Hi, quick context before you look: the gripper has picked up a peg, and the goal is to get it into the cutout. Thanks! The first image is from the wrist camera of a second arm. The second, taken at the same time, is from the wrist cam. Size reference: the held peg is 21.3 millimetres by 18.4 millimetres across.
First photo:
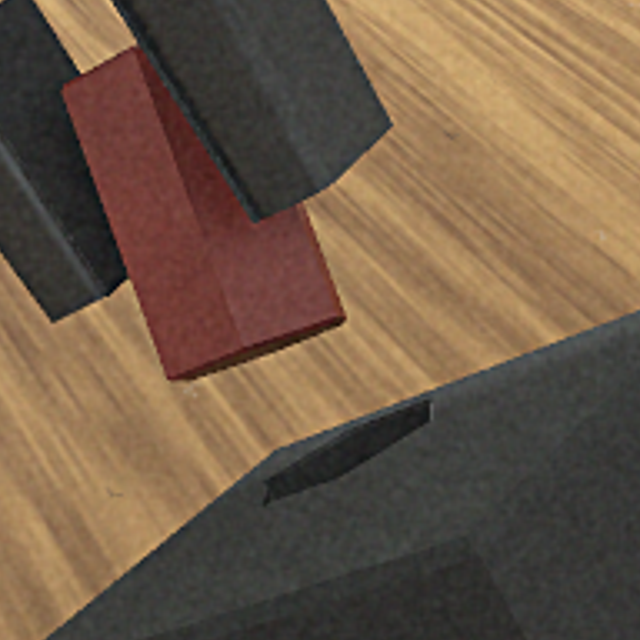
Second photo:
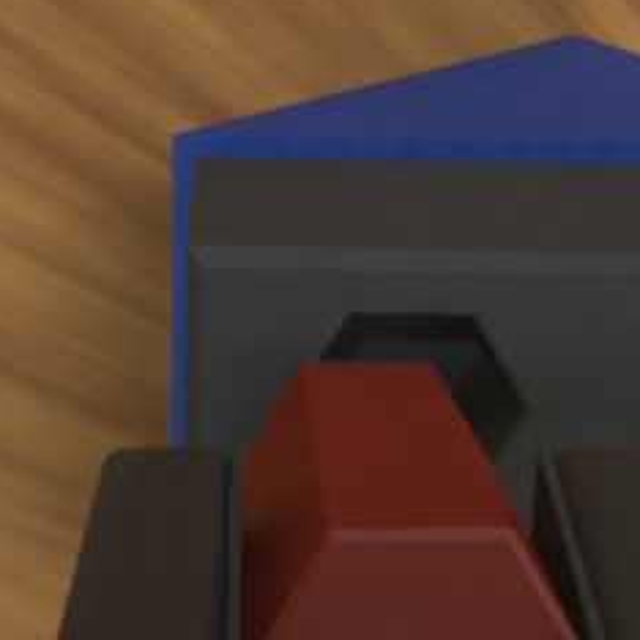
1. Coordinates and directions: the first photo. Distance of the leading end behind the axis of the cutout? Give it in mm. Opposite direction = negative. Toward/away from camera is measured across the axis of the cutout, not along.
4.6
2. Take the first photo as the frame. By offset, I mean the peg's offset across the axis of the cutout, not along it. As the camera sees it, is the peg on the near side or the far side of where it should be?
the far side
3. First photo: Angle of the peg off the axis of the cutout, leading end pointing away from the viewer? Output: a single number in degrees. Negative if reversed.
-10
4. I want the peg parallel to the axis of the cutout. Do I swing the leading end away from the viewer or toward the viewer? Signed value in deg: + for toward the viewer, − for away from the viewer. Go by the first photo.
-10
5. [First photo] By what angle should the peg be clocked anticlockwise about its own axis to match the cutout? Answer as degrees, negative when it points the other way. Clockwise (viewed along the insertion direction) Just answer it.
-1
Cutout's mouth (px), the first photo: (344, 452)
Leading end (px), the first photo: (259, 353)
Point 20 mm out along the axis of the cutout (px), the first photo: (250, 284)
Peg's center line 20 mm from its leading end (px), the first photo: (193, 176)
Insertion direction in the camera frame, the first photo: [0.50, 0.86, 0.06]
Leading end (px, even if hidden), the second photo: (365, 472)
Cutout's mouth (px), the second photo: (407, 410)
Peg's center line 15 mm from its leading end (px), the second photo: (385, 551)
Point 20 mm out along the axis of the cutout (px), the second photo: (434, 552)
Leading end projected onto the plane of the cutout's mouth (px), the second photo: (354, 389)
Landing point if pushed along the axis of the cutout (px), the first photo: (318, 457)
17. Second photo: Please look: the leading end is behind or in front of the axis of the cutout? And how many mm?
2.9 mm in front
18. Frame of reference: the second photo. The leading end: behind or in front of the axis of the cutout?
In front
